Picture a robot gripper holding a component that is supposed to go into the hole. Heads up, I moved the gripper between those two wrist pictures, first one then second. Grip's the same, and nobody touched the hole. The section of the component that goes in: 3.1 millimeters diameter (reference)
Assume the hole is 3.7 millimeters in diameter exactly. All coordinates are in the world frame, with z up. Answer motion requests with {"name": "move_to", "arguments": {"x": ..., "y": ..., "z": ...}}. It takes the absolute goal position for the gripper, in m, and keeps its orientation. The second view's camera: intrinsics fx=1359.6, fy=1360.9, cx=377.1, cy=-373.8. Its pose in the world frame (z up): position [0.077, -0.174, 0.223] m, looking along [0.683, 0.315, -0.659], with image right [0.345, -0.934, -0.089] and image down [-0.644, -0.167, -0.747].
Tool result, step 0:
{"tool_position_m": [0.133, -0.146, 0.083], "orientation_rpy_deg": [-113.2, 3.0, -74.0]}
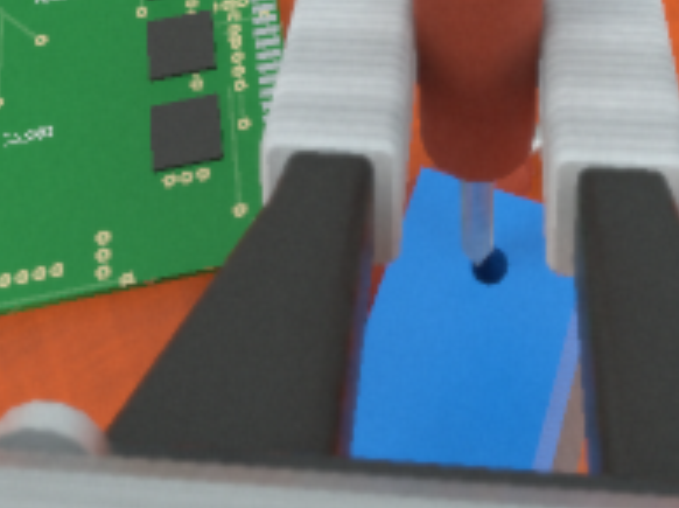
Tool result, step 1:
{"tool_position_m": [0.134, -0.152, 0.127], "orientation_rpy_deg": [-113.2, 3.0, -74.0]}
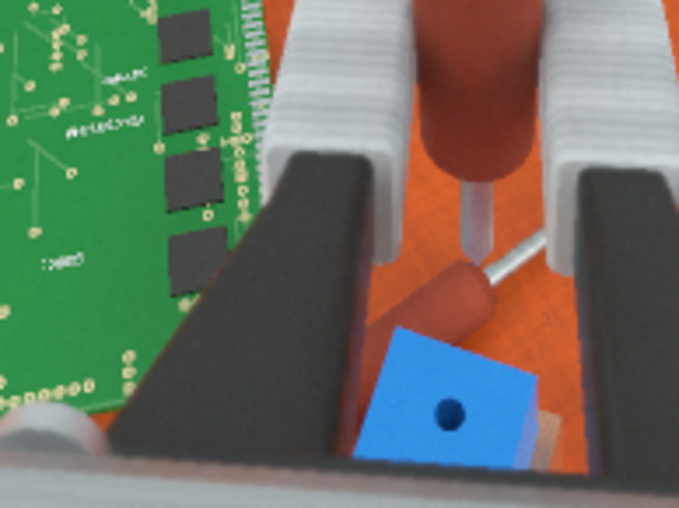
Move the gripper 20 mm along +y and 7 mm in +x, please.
{"name": "move_to", "arguments": {"x": 0.141, "y": -0.132, "z": 0.127}}

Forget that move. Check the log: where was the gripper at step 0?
[0.133, -0.146, 0.083]
